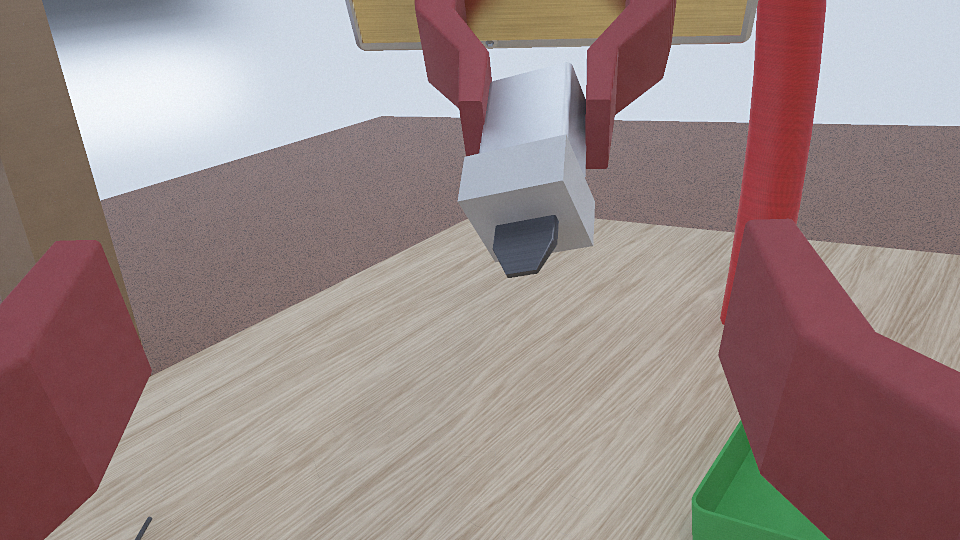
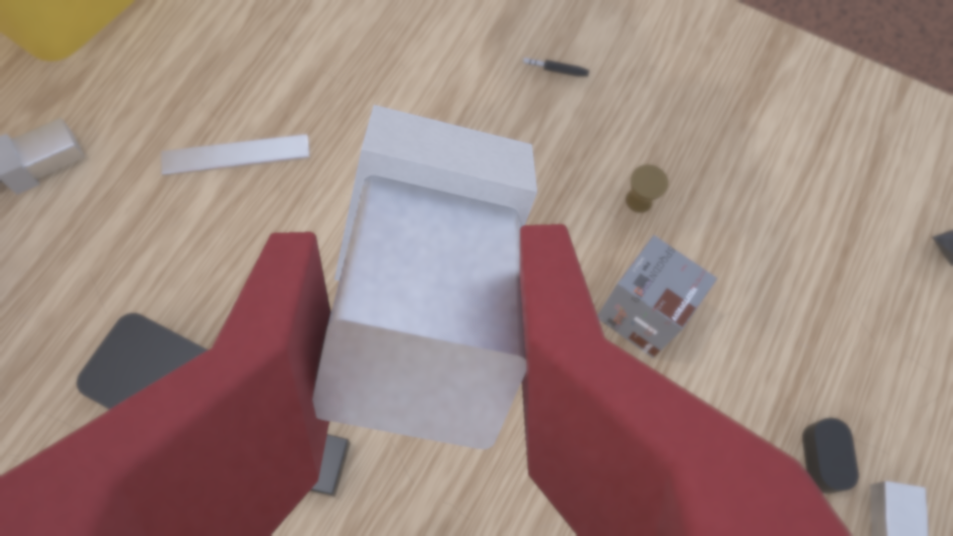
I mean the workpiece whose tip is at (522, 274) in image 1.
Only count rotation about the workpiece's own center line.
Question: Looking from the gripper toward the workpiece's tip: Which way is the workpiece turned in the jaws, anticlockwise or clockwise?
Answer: clockwise

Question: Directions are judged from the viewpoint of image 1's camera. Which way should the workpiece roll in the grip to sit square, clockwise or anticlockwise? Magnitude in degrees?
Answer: 17 degrees clockwise
